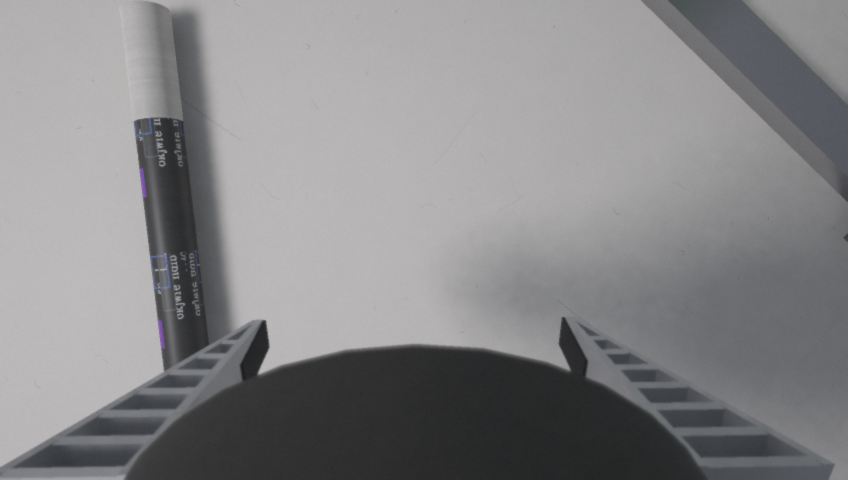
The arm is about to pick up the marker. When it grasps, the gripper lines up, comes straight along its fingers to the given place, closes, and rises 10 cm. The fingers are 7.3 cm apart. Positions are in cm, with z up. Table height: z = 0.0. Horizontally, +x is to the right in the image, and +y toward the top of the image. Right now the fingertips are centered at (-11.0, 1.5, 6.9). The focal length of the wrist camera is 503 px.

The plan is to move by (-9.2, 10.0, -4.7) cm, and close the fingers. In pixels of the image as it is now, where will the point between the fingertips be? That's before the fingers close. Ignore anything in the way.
(137, 3)

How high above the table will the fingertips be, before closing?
2.2 cm

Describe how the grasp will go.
The fingers miss it, and close on air.

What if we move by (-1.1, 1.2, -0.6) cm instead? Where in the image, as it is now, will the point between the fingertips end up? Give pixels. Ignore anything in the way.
(373, 279)

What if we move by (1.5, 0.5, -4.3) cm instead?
(460, 288)

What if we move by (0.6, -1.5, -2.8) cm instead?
(434, 358)

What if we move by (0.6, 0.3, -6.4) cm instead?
(431, 285)
